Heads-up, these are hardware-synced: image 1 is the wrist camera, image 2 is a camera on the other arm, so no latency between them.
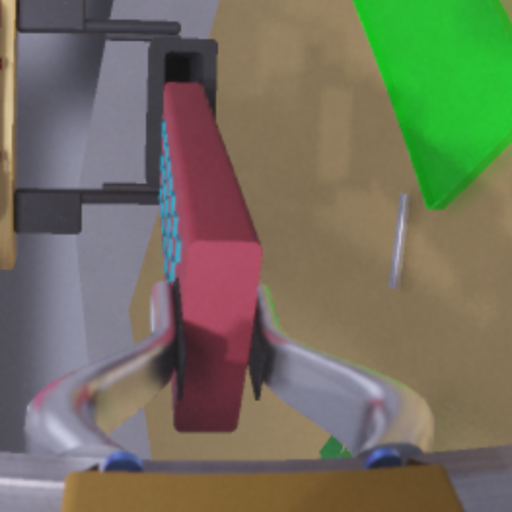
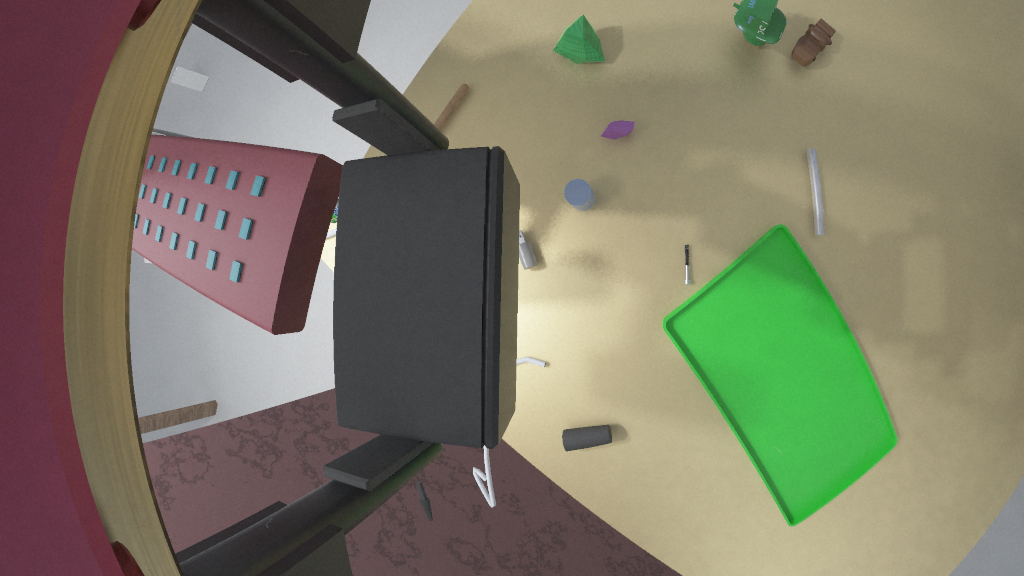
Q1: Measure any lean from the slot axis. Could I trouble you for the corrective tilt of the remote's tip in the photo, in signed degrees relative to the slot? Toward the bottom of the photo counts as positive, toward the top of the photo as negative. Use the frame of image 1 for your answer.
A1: +16°
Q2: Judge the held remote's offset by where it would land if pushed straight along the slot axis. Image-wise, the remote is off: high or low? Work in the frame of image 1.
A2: Low
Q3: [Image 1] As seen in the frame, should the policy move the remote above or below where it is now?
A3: Above
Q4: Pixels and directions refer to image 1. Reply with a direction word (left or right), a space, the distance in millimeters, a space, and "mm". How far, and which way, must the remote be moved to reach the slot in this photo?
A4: right 1.9 mm
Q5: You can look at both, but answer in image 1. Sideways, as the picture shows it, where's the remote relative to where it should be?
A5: Too far left
